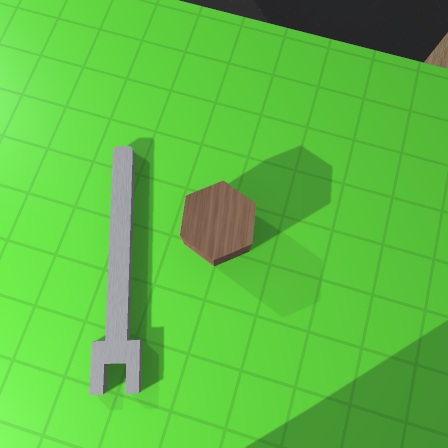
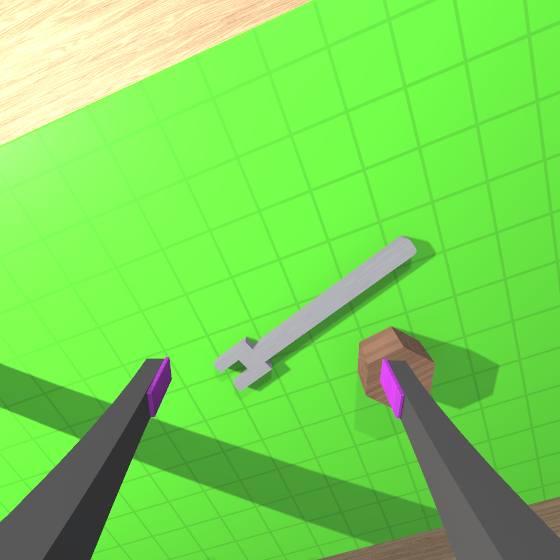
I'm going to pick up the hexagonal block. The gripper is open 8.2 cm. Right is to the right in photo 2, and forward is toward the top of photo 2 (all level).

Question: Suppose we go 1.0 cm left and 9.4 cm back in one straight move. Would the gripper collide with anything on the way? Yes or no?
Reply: No
